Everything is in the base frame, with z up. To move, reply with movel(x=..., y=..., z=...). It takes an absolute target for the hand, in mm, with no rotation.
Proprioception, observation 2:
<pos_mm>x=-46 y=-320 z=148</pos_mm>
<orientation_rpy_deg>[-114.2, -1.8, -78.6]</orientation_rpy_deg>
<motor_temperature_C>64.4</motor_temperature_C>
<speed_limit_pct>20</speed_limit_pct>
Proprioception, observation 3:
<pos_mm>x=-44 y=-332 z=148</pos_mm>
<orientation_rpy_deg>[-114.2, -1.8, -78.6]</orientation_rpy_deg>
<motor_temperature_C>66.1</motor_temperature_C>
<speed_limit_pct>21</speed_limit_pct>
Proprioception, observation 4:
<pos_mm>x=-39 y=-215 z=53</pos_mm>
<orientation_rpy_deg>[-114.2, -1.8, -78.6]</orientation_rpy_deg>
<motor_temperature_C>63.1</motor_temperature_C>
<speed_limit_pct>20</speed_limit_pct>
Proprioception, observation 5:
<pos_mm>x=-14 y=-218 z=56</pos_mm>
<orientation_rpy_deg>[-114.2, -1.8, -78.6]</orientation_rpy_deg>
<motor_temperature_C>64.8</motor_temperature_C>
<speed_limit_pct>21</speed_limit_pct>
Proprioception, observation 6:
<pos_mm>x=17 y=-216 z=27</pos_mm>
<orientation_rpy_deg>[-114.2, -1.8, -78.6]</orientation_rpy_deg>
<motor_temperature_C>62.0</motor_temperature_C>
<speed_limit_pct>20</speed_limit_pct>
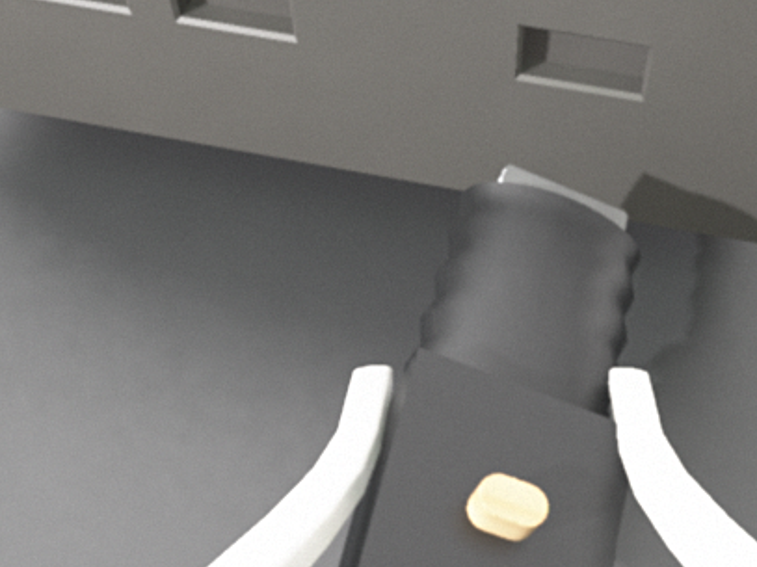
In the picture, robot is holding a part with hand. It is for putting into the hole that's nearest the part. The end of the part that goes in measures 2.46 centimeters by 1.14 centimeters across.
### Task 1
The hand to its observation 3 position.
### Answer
movel(x=-44, y=-332, z=148)
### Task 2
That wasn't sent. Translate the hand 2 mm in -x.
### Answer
movel(x=15, y=-216, z=27)
